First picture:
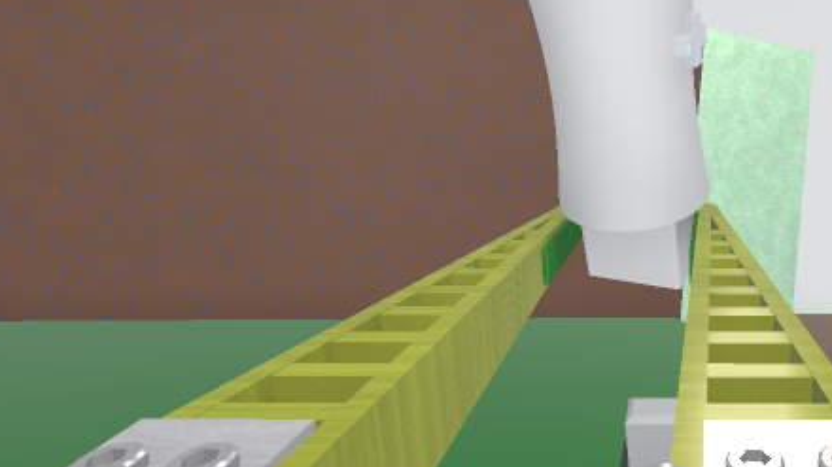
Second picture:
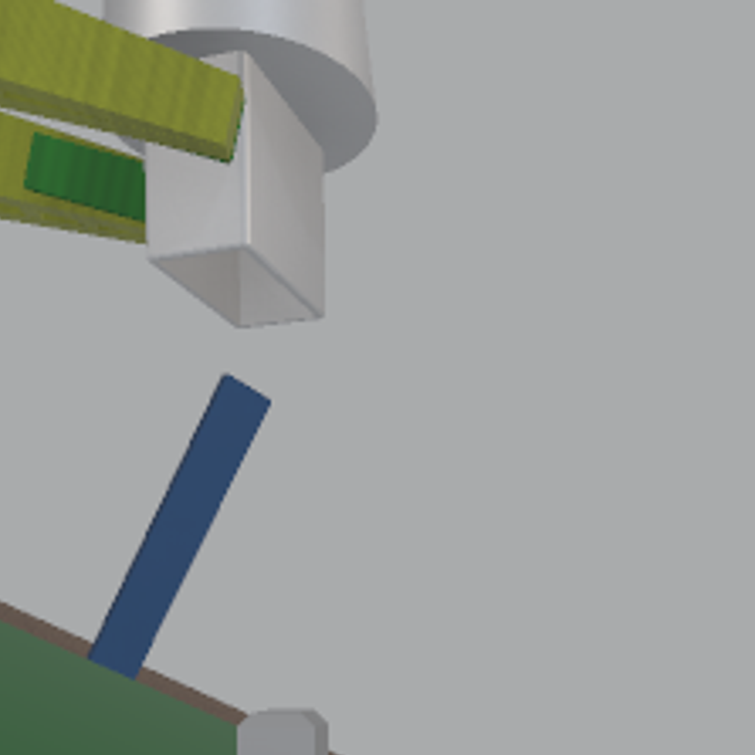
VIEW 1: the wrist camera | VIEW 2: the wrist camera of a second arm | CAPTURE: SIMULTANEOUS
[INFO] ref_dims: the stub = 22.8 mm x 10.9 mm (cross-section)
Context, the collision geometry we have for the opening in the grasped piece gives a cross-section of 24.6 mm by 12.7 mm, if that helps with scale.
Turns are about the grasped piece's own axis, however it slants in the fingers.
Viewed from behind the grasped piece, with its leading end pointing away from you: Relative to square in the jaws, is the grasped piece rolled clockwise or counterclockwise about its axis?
clockwise
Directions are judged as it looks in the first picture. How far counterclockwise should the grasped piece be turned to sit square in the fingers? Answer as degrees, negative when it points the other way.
+17.5
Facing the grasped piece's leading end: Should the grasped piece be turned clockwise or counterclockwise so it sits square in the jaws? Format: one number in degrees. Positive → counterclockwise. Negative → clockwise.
-17.5
